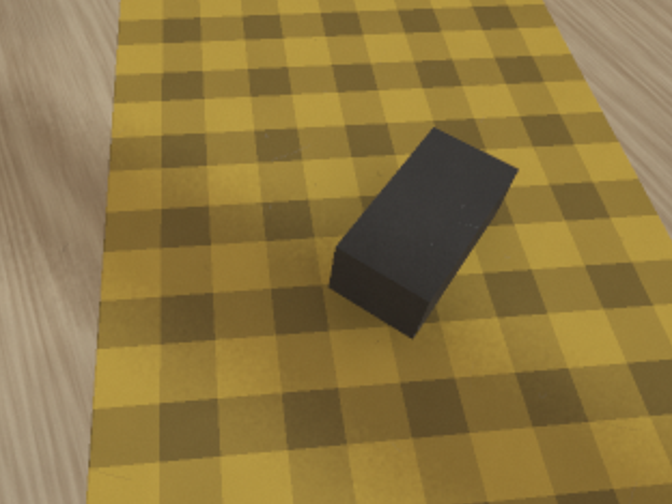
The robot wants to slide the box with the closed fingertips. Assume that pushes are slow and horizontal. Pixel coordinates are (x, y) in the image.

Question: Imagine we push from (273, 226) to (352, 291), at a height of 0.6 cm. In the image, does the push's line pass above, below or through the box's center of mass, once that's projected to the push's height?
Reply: Below it

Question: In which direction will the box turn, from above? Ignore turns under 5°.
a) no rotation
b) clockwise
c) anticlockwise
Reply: c
